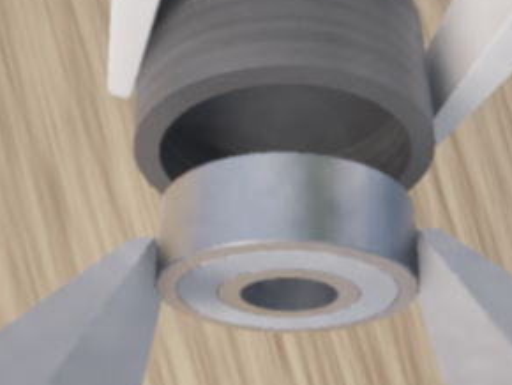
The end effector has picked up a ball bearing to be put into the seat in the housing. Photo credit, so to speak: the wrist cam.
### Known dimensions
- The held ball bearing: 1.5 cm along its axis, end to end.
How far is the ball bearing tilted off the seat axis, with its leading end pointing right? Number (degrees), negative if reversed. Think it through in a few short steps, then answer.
Leading end at [289, 219]
10 mm back along its center line: [289, 270]
If it were straight, that would be at [291, 270]
The difference has a component of 2.4 px left
At about 5.69 px/mm, that's 2.4 / 5.69 = 0.4 mm
Its tail end leans asin(0.4 / 10) = 2° that way, so its leading end points right
Final answer: +2
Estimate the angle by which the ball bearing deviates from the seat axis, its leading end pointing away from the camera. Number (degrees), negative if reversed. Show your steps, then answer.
If it were straight, the ball bearing would be seen about 63° from end-on
It's seen about 64° from end-on
Its tail end leans 64 - 63 = 1° away from the camera, so its leading end points towards the camera
Final answer: -1
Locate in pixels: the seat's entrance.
[287, 161]
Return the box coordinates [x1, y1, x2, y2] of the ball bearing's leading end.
[160, 152, 415, 267]
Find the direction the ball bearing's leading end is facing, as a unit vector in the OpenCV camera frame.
[-0.02, -0.95, 0.32]
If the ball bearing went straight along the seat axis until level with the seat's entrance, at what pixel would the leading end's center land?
[287, 162]
